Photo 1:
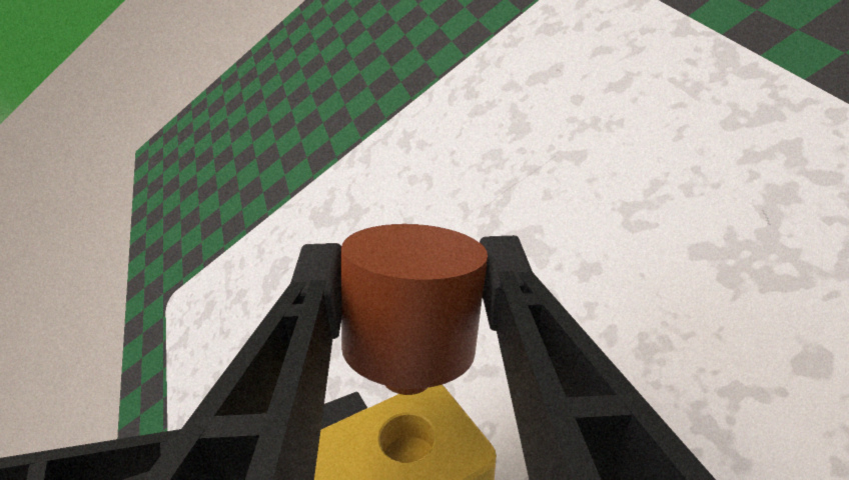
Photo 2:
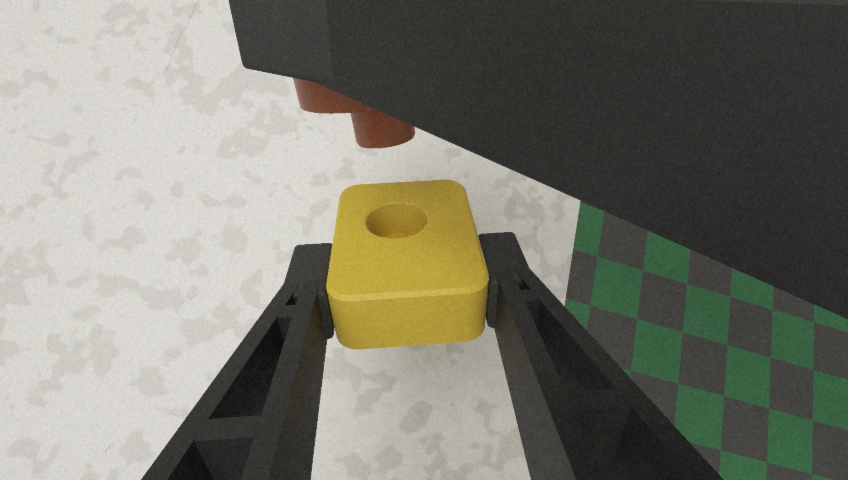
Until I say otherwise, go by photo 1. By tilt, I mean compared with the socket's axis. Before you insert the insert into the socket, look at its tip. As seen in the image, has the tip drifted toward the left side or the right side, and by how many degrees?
The left side, 6 degrees
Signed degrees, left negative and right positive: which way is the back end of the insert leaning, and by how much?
+6°
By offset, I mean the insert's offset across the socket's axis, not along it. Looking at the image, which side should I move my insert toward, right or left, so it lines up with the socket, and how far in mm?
Left, 0.8 mm
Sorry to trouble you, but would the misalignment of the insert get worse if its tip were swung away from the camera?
No
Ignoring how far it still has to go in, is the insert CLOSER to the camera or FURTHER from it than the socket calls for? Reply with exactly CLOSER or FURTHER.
FURTHER
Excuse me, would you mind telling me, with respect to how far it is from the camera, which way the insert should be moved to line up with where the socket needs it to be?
Nearer the camera
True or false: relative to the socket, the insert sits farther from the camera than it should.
True
